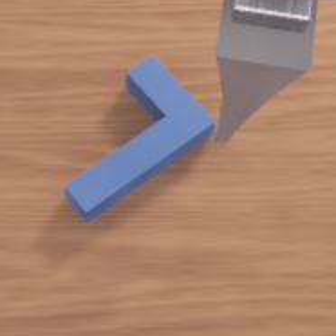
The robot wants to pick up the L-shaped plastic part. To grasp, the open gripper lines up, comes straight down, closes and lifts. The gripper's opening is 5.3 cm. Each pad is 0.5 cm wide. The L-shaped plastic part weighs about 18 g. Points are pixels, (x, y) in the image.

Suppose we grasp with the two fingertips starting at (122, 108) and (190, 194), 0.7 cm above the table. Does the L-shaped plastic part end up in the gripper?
Yes.
